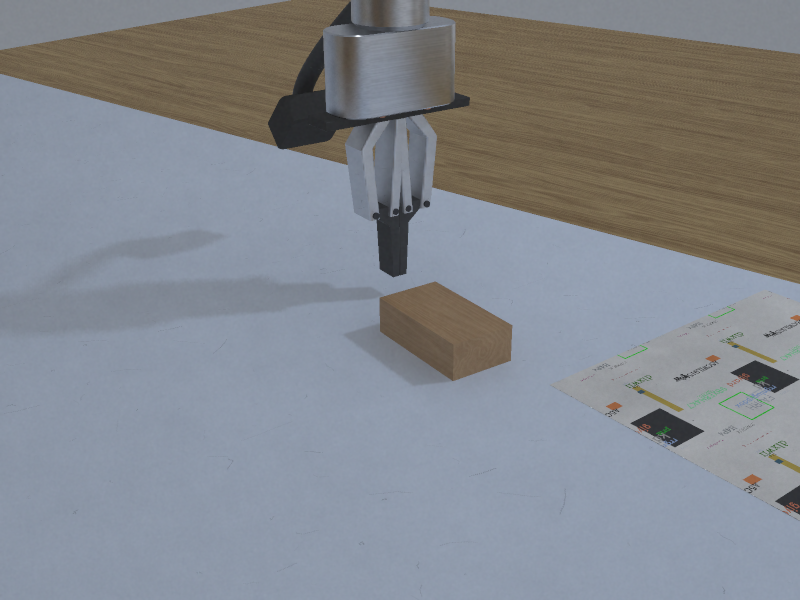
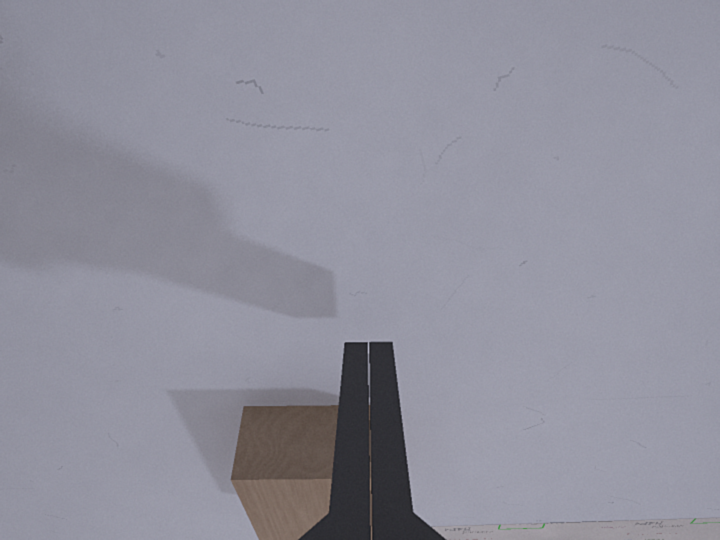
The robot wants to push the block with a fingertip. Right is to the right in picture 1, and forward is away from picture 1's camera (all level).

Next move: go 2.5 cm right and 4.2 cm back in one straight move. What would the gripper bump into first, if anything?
The block
